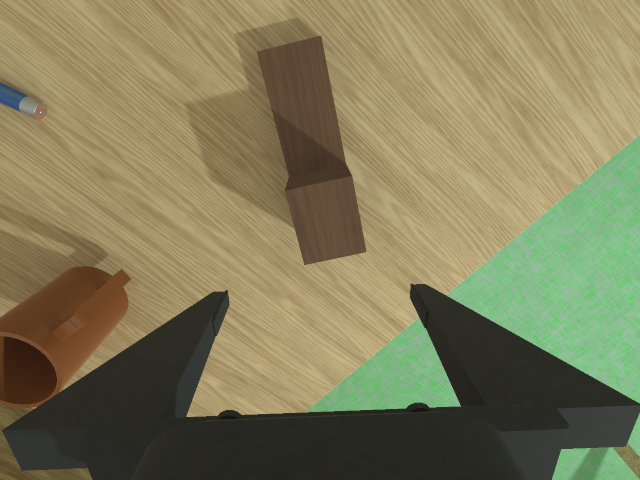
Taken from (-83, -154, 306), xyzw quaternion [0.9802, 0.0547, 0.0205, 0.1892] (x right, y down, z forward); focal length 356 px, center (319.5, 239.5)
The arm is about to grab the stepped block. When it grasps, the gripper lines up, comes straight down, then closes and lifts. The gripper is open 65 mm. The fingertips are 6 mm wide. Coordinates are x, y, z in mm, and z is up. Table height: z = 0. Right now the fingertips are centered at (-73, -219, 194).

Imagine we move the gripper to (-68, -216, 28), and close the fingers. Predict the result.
It's held firmly, and lifts cleanly.
